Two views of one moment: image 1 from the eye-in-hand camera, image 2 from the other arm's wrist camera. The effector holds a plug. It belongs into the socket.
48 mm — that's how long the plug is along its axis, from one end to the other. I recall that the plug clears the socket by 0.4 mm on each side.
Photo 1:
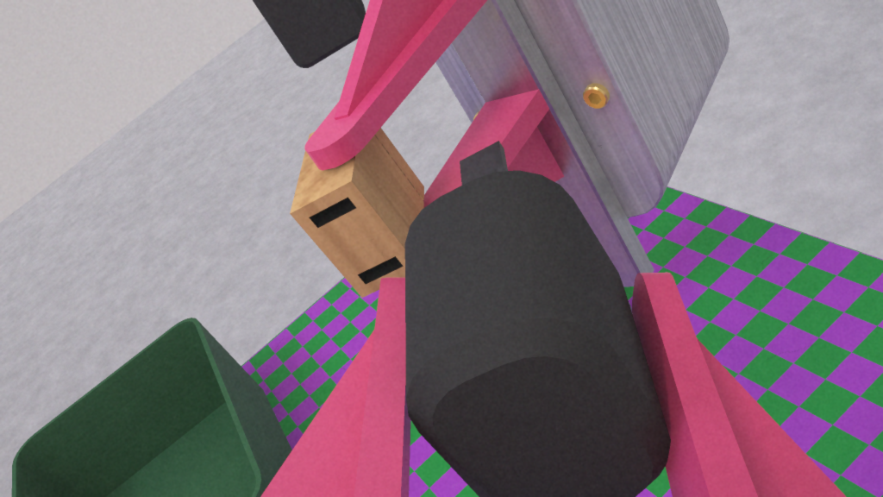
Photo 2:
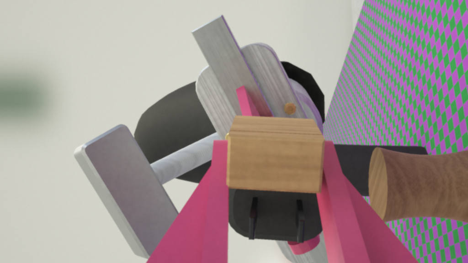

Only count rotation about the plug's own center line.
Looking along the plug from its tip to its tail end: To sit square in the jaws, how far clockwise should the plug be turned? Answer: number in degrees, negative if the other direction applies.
-30

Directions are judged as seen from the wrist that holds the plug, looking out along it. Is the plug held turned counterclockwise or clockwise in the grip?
Counterclockwise

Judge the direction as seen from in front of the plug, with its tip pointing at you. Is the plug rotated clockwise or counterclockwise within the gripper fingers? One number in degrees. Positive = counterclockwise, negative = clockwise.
-30

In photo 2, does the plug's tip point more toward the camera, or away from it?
Toward

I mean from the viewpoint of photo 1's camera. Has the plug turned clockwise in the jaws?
No
